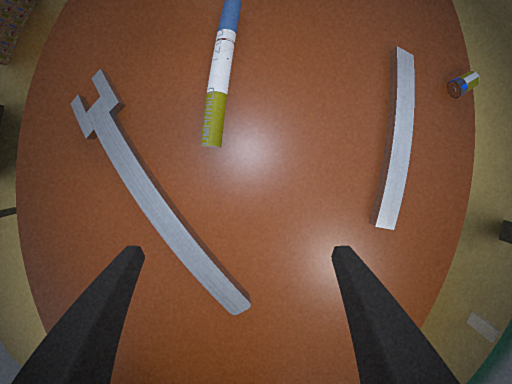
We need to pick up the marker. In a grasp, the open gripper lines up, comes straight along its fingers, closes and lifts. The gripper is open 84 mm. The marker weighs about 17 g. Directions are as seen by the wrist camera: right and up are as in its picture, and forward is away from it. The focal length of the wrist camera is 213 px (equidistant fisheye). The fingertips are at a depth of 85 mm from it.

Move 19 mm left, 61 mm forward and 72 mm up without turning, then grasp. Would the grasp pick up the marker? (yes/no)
no

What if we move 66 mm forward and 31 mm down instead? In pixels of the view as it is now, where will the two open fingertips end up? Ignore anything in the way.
(189, 267) and (299, 267)

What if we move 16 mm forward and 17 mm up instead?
(156, 212) and (322, 210)

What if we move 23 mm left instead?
(105, 246) and (279, 254)

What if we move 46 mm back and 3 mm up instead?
(69, 277) and (395, 286)

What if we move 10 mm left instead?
(125, 249) and (310, 253)

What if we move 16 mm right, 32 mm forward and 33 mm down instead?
(198, 290) and (335, 286)

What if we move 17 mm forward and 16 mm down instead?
(161, 271) and (319, 272)
